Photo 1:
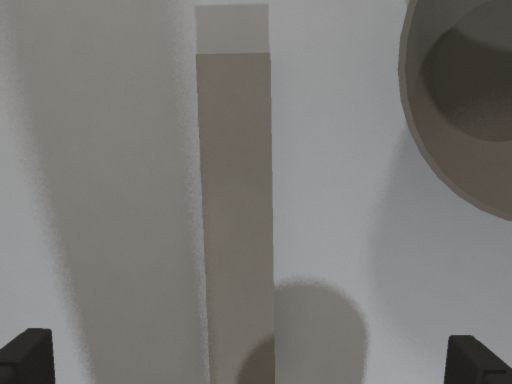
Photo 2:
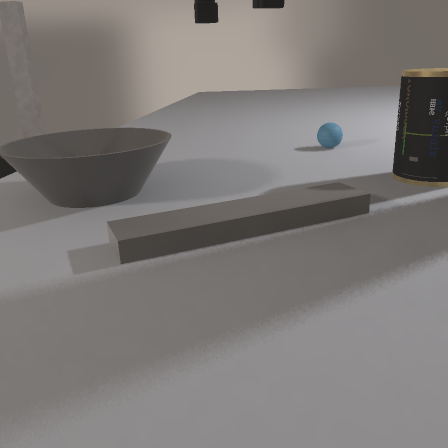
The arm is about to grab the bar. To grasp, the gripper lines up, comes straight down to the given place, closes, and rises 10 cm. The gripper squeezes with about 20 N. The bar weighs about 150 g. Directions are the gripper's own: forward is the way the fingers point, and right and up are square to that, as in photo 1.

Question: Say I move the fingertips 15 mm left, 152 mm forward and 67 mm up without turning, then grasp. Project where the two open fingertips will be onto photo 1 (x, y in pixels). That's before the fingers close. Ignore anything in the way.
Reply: (146, 116) and (315, 119)

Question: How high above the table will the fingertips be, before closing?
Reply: 5 mm

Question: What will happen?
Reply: It's held firmly, and lifts cleanly.

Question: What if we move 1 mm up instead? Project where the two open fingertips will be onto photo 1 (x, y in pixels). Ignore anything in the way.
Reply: (56, 354) and (446, 360)
